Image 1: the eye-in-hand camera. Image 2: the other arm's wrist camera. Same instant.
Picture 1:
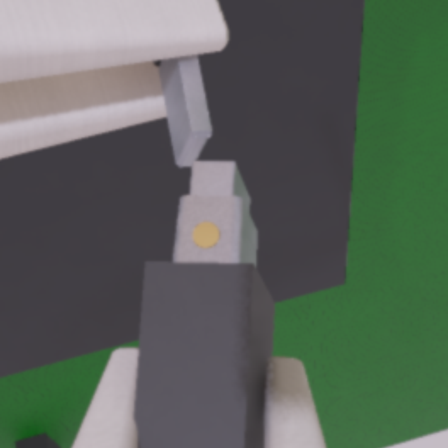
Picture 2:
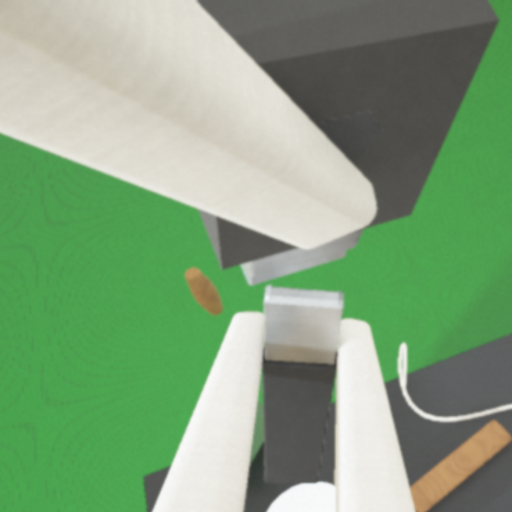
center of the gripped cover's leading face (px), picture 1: (223, 180)
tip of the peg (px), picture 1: (194, 152)
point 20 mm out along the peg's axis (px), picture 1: (209, 235)
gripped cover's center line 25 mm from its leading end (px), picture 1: (216, 287)
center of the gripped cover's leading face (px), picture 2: (291, 253)
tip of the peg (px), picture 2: (304, 294)
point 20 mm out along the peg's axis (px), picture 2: (309, 232)
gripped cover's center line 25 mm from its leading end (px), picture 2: (299, 188)
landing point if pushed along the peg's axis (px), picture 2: (290, 278)
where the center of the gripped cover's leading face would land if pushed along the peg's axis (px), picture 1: (216, 145)
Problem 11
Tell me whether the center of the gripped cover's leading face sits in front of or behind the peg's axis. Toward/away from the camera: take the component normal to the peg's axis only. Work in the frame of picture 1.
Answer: in front
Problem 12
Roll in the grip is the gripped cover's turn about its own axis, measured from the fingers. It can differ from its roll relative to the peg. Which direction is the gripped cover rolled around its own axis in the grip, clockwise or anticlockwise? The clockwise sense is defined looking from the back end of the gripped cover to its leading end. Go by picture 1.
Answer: anticlockwise
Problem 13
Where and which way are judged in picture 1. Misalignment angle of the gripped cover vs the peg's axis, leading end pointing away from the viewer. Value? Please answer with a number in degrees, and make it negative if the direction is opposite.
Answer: 1.5
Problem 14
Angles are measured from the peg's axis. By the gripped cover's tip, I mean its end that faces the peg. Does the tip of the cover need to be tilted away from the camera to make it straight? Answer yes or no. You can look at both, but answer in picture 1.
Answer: no
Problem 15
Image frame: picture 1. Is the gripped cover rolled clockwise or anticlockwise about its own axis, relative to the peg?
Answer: anticlockwise
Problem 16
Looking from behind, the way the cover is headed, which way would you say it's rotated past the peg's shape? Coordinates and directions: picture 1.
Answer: Counterclockwise.
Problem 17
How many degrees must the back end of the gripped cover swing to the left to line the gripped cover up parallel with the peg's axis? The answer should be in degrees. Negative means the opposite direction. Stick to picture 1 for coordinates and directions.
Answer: -13.8
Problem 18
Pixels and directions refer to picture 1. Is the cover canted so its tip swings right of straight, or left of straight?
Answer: Right
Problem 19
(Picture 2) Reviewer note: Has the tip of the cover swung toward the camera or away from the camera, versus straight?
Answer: The tip has swung 13.7° away from the camera.
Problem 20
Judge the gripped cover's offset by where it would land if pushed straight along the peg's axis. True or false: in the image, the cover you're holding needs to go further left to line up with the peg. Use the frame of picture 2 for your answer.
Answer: False
